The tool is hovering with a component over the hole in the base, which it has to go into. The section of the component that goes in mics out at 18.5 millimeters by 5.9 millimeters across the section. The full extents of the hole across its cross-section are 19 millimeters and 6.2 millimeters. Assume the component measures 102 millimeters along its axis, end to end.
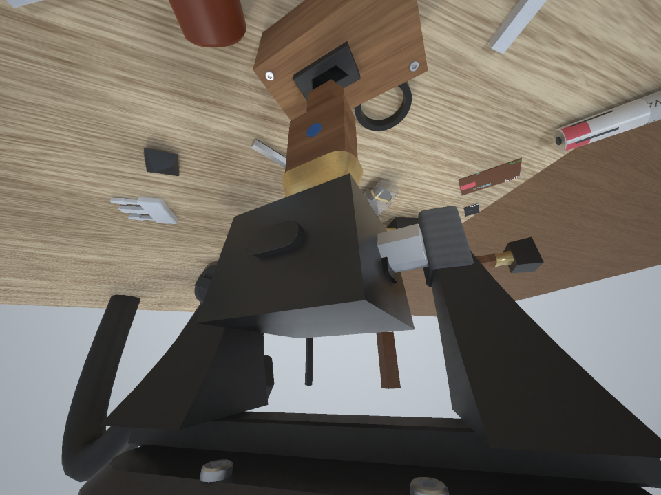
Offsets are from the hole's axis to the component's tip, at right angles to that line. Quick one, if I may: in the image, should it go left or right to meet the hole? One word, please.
right
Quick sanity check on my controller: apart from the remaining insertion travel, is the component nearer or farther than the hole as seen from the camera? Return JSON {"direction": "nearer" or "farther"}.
{"direction": "farther"}
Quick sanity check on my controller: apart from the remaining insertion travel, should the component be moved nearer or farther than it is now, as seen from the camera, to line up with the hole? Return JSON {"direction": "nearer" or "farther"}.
{"direction": "nearer"}
